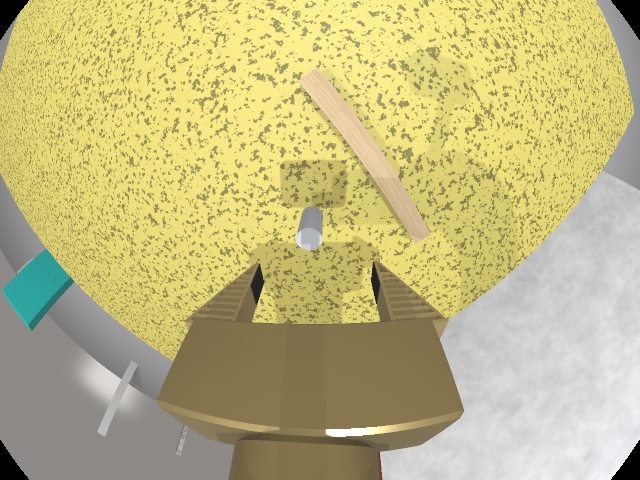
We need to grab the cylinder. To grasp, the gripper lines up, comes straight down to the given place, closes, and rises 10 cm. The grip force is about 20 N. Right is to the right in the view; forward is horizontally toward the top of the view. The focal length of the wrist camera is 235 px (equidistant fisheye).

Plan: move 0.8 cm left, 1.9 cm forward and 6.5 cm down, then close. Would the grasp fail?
Yes.

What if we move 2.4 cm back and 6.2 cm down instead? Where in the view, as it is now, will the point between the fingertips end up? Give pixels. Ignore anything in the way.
[318, 253]

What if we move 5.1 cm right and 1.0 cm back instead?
[385, 283]

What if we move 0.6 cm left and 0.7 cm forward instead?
[306, 265]

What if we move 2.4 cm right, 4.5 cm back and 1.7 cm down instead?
[345, 302]
